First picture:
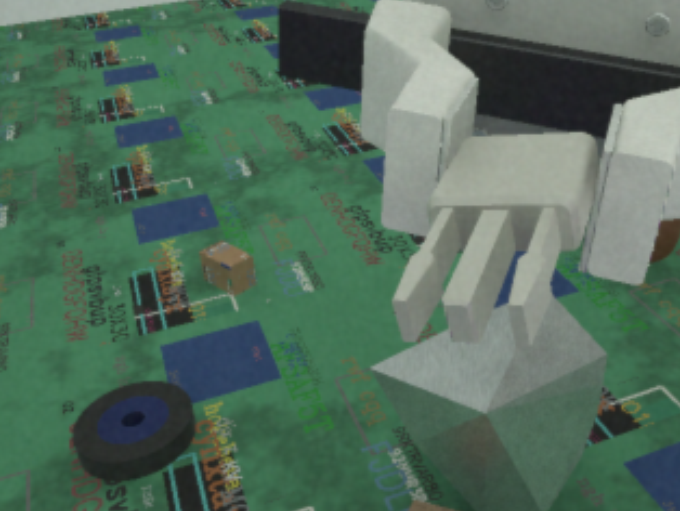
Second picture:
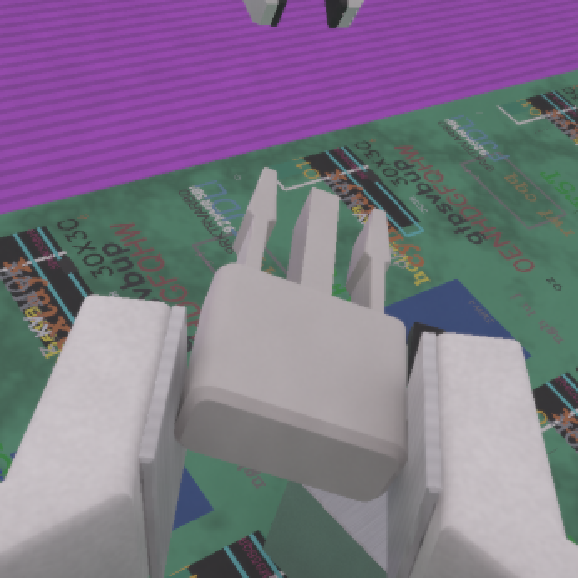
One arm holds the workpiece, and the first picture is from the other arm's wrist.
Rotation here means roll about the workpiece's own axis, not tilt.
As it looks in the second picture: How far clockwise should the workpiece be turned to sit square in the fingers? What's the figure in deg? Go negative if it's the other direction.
-16
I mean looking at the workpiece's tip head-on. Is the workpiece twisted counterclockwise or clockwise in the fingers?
counterclockwise
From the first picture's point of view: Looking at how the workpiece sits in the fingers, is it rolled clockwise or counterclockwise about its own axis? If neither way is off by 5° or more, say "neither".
counterclockwise
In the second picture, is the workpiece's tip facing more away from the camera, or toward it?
away
